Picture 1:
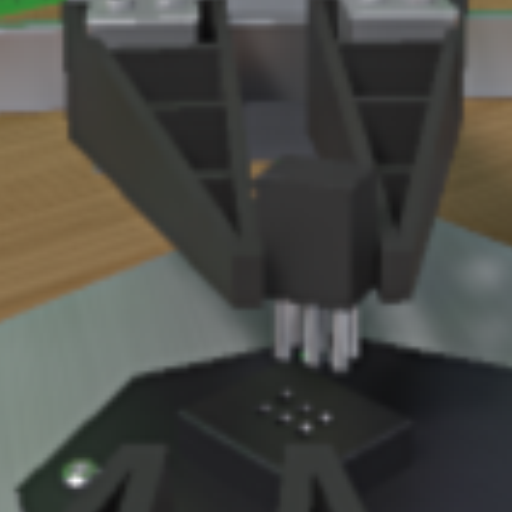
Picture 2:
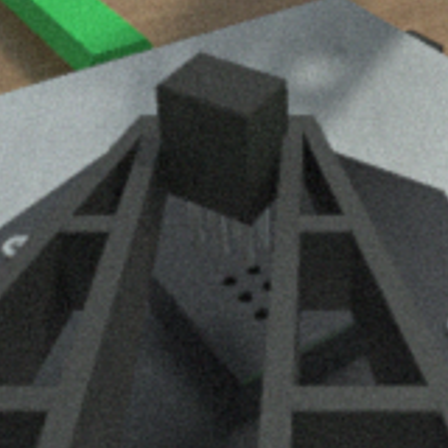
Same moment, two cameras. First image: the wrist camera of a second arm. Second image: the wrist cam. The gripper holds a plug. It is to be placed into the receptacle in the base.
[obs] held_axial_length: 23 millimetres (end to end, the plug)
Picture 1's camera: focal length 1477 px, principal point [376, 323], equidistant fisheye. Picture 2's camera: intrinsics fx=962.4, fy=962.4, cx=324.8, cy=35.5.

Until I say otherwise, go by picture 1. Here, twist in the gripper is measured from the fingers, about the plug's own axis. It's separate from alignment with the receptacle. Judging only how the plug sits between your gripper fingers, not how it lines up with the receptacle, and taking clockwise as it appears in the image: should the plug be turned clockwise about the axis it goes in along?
No
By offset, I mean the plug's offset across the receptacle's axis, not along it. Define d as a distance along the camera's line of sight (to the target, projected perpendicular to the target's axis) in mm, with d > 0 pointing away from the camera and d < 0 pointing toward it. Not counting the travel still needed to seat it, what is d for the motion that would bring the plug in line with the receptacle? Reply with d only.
-1
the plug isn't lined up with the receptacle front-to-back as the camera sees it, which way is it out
back, away from the camera
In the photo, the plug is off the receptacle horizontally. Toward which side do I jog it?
The left side
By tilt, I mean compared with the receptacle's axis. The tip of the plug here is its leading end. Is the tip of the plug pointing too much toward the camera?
Yes
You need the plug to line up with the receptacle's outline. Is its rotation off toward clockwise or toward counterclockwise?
It's off toward counterclockwise.
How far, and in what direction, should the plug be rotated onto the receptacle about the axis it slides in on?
23.6 degrees clockwise
